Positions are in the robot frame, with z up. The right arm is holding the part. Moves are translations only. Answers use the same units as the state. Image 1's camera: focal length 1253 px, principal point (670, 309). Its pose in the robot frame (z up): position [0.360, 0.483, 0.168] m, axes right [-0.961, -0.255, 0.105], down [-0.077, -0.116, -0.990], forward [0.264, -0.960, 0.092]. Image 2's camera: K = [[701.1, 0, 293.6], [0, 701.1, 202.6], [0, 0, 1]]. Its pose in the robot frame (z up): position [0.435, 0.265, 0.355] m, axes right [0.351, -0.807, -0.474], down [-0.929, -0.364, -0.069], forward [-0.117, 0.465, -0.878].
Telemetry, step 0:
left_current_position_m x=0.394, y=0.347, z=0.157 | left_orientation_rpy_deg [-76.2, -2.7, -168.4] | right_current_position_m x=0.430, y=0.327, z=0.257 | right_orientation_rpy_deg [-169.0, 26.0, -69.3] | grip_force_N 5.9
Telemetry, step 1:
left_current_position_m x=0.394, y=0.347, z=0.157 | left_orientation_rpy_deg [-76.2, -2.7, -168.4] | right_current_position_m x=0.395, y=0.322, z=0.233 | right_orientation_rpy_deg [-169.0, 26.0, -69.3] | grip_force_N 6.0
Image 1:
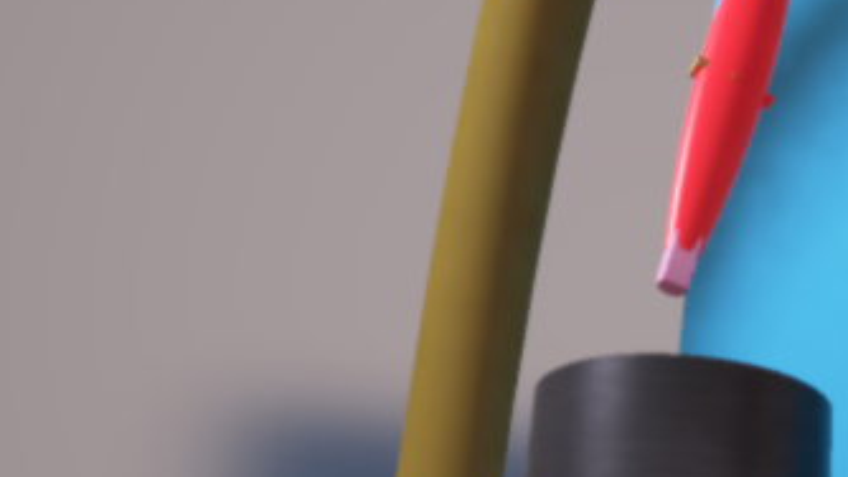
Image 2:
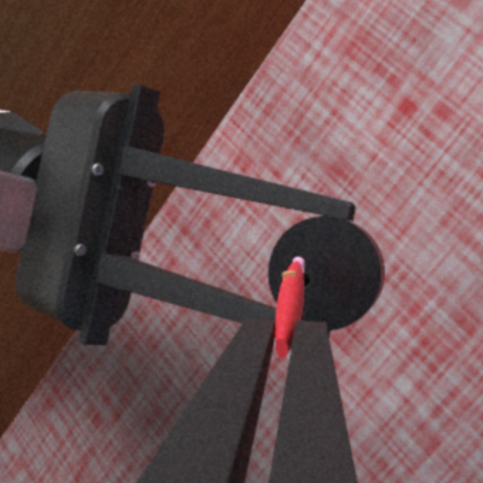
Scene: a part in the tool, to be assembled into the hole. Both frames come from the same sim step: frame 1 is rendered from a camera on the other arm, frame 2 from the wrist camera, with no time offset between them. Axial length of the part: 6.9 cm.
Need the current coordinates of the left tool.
x=0.394, y=0.347, z=0.157

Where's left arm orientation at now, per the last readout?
[-76.2, -2.7, -168.4]

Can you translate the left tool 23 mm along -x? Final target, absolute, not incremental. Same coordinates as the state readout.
x=0.371, y=0.347, z=0.157

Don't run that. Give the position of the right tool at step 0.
x=0.430, y=0.327, z=0.257
